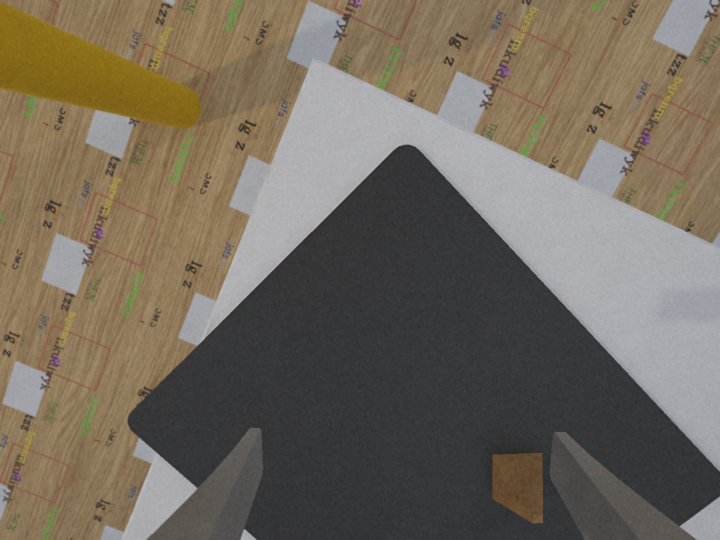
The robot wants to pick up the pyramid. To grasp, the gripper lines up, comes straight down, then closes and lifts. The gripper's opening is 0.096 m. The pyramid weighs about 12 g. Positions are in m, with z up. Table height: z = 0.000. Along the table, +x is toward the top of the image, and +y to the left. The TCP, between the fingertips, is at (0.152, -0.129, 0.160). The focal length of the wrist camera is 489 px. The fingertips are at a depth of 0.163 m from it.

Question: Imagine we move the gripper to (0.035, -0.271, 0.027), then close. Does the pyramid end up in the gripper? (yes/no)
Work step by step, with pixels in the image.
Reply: Open fingertips: (534, 501) and (685, 504)
Their height above the table: 0.027 m
Way in: a finger hits the pyramid at (542, 522).
Answer: no

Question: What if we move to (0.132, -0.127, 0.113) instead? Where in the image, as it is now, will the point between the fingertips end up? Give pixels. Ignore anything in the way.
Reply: (393, 432)

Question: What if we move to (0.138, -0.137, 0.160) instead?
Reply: (429, 488)

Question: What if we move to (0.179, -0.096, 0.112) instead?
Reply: (319, 328)

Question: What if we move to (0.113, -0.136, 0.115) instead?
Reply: (413, 474)

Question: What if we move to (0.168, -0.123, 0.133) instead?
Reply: (386, 373)

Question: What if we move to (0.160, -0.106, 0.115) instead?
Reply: (344, 374)

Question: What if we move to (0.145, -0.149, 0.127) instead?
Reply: (449, 420)

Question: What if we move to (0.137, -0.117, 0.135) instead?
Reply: (369, 449)
